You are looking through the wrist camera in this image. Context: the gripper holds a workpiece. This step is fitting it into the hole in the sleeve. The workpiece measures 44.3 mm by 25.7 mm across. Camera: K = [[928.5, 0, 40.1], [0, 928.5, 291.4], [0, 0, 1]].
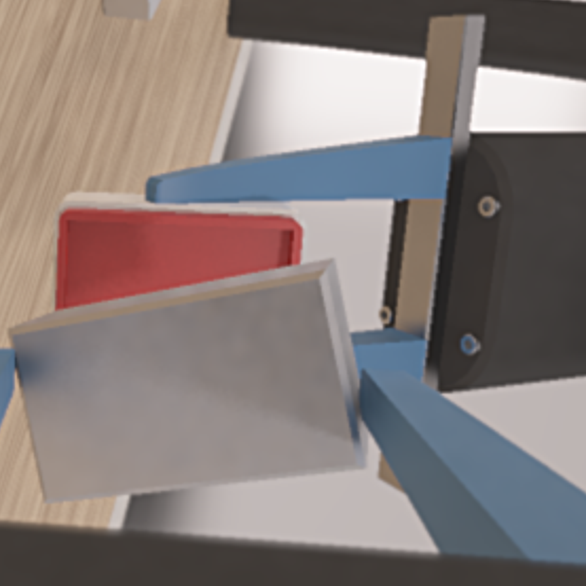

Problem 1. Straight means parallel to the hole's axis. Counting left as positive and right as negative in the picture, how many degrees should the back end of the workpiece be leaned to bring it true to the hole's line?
-14°

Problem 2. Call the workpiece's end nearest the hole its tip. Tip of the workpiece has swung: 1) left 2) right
2

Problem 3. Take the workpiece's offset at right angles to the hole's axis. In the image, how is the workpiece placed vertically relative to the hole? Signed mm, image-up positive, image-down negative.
+1.0 mm

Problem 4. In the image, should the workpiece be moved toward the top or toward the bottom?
Bottom

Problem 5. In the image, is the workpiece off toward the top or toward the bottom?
Top

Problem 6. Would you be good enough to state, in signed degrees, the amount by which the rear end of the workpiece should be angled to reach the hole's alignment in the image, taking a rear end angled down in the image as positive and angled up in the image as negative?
+6°

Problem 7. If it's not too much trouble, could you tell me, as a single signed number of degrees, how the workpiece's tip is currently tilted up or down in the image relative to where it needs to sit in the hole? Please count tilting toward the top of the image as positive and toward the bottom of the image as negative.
-6°

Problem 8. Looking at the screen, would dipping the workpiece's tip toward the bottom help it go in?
No

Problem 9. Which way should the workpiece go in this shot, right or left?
It should go left.

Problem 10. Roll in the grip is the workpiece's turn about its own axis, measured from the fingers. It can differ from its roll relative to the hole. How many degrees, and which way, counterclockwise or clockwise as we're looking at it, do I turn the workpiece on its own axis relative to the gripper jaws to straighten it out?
15 degrees clockwise

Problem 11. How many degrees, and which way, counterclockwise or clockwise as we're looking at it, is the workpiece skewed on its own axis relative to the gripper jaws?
15 degrees counterclockwise

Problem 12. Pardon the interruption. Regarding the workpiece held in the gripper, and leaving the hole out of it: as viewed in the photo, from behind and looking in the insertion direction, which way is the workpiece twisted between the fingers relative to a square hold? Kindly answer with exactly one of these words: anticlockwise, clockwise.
anticlockwise

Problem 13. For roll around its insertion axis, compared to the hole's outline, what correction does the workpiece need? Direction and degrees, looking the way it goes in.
Clockwise 16°

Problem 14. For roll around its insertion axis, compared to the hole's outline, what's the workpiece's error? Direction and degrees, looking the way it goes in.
Counterclockwise 16°
